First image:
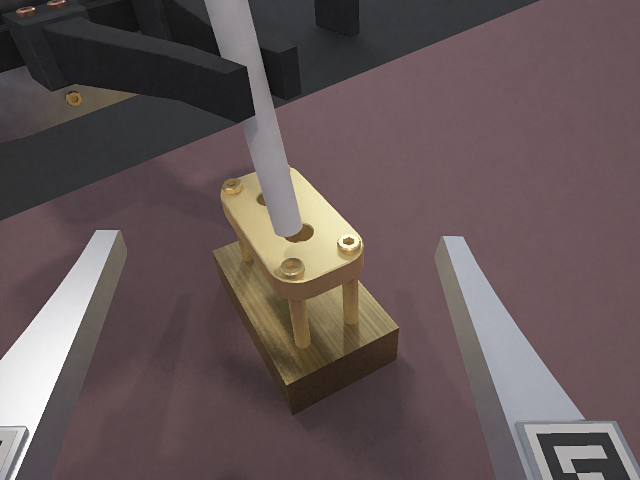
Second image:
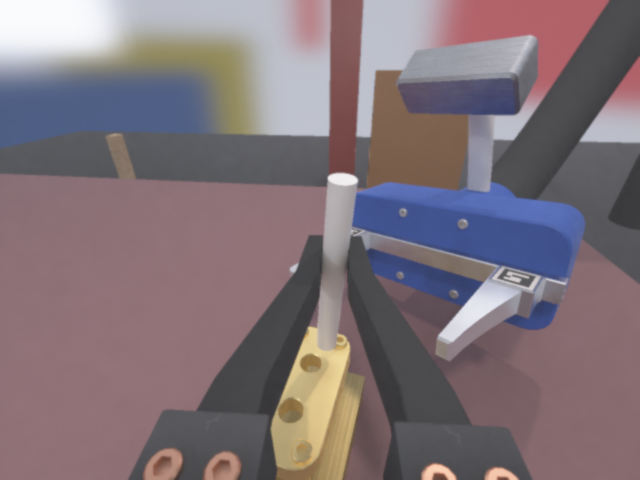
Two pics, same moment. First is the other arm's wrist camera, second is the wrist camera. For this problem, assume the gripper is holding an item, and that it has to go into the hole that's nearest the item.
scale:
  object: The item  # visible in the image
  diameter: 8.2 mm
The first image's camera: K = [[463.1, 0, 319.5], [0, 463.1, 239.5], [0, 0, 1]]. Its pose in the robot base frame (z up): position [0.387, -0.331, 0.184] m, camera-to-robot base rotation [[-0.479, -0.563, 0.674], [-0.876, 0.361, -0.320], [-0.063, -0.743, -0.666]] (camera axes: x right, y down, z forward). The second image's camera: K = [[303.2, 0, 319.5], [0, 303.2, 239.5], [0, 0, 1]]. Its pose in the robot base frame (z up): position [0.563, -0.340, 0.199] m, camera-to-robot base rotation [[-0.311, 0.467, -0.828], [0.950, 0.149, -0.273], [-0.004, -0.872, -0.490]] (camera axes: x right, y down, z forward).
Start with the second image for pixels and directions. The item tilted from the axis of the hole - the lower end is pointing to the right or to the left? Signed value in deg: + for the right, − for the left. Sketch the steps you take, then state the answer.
Lower end at [326, 342]
50 mm back along its center line: [336, 241]
If it were straight, that would be at [327, 234]
The difference has a component of 8.6 px to the right
At about 3.11 px/mm, that's 8.6 / 3.11 = 2.8 mm
Its top leans asin(2.8 / 50) = 3° that way, so its lower end points to the left
Answer: -3
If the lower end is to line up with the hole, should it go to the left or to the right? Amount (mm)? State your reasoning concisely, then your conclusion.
Lower end at [326, 342], hole at [311, 362]
Gap along the axis ≈ 7.9 mm
Pushed straight in, it lands at [326, 355]
Its miss has a component of 15.3 px to the right
Scale that way ≈ 2.4 px/mm
Offset = 15.3 / 2.4 = 6.4 mm
Answer: 6.4 mm left
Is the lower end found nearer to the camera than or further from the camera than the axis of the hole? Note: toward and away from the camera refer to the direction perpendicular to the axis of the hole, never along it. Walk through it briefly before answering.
The second image: lower end at [326, 342], hole at [311, 362]
The first image: lower end at [288, 227], hole at [298, 232]
Let g be the gap along the axis, d the offset away from the second image's camera, and s the offset to the right in the second image
s ≈ 6.4 mm
In the second image it looks 7.4 mm out along the axis: 0.62 g + 0.78 d - 0.03 s = 7.4
In the first image it looks 1.7 mm out along the axis: 0.76 g - 0.49 d - 0.42 s = 1.7
Solving: g = 8.0 mm, d = 3.4 mm
Answer: further
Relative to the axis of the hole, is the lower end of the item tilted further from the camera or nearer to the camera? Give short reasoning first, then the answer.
If it were straight, the item would be seen about 42° from end-on
It's seen about 37° from end-on
Its top leans 42 - 37 = 5° nearer to the camera, so its lower end points further from the camera
Answer: further
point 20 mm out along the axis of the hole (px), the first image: [291, 176]
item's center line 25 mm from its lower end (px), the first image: [266, 148]
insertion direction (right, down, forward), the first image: [0.06, 0.74, 0.67]
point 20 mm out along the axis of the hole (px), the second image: [310, 327]
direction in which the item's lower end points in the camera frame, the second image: [-0.05, 0.82, 0.56]
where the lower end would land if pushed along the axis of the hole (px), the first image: [291, 248]
